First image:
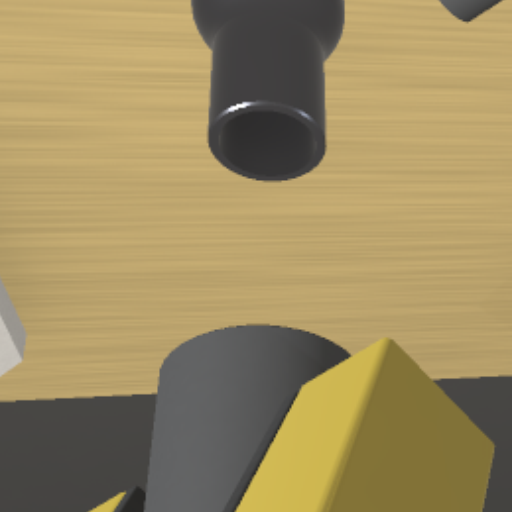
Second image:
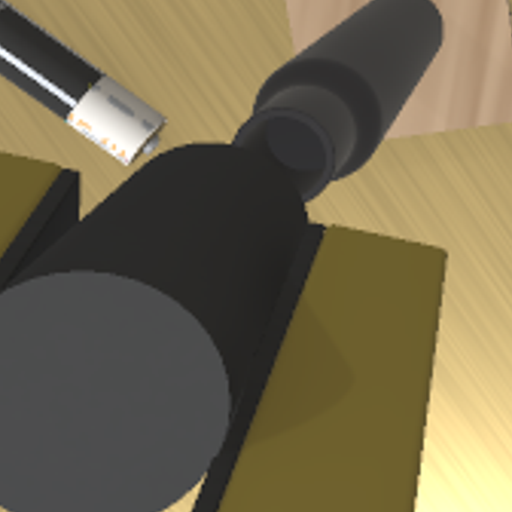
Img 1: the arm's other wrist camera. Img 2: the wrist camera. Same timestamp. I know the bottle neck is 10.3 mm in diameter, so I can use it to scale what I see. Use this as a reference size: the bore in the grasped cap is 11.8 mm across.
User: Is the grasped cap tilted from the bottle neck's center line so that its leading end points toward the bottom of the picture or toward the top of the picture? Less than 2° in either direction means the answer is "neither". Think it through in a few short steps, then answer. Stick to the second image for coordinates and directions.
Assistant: Leading end at (212, 234)
30 mm back along its center line: (96, 389)
If it were straight, that would be at (72, 385)
The difference has a component of 5.9 px toward the bottom of the picture
At about 16.87 px/mm, that's 5.9 / 16.87 = 0.3 mm
Its back end leans asin(0.3 / 30) = 1° that way, so its leading end points toward the top of the picture
Answer: neither

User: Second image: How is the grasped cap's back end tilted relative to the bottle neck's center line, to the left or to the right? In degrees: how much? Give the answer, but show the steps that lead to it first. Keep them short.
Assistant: Leading end at (212, 234)
30 mm back along its center line: (96, 389)
If it were straight, that would be at (72, 385)
The difference has a component of 23.0 px to the right
At about 18.55 px/mm, that's 23.0 / 18.55 = 1.2 mm
Its back end leans asin(1.2 / 30) = 2° that way, so its leading end points to the left
Answer: 2° right

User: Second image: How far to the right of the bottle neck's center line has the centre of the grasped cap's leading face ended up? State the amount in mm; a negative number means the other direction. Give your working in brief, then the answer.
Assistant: Leading end at (212, 234), bottle neck at (282, 158)
Gap along the axis ≈ 26.9 mm
Pushed straight on, it lands at (283, 158)
Its miss has a component of 0.6 px to the right
Scale that way ≈ 10.3 px/mm
Offset = 0.6 / 10.3 = 0.1 mm
Answer: 0.1

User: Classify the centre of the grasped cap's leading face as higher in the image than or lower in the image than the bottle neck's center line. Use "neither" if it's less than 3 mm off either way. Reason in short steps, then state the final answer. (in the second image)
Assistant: Leading end at (212, 234), bottle neck at (282, 158)
Gap along the axis ≈ 26.9 mm
Pushed straight on, it lands at (283, 158)
Its miss has a component of 0.3 px toward the bottom of the picture
Scale that way ≈ 9.82 px/mm
Offset = 0.3 / 9.82 = 0.0 mm
Answer: neither
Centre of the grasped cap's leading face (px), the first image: (264, 378)
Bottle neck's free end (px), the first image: (267, 144)
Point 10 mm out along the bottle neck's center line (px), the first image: (266, 223)
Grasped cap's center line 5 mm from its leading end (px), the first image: (261, 431)
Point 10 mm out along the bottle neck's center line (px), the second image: (260, 182)
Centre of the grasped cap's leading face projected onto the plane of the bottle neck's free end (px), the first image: (267, 144)

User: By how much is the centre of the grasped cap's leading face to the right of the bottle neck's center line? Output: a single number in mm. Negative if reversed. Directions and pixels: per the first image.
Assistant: -0.1
